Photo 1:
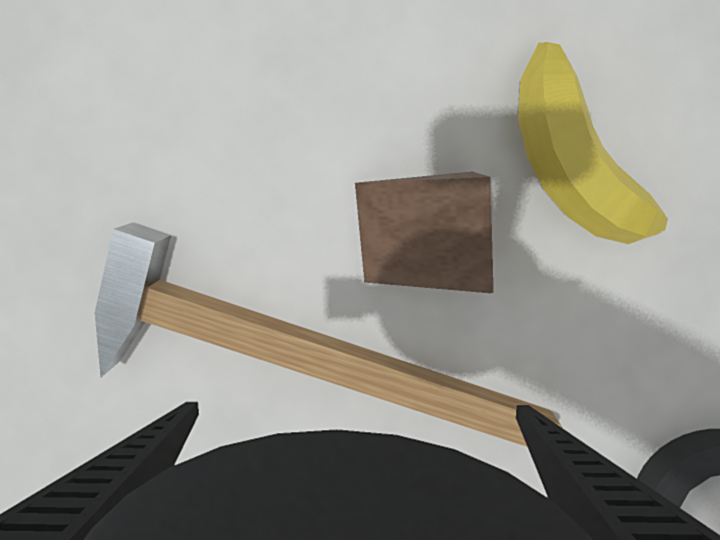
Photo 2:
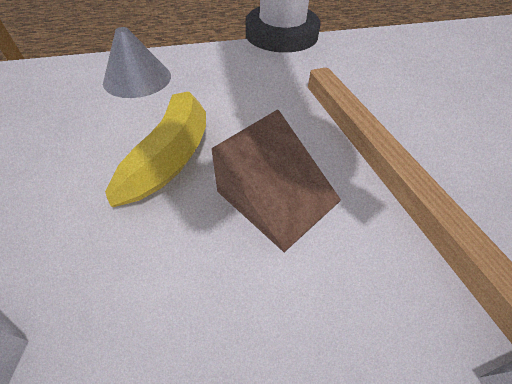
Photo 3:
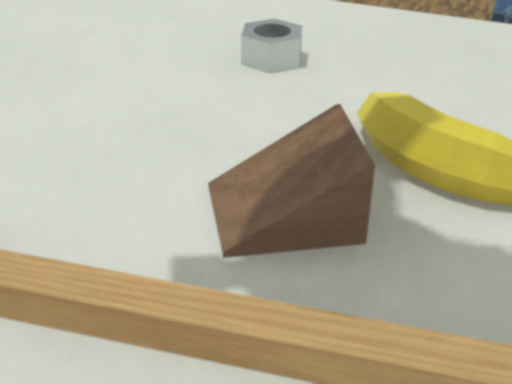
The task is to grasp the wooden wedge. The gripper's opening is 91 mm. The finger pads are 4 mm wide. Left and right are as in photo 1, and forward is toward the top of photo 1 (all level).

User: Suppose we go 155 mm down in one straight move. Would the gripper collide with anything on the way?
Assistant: Yes
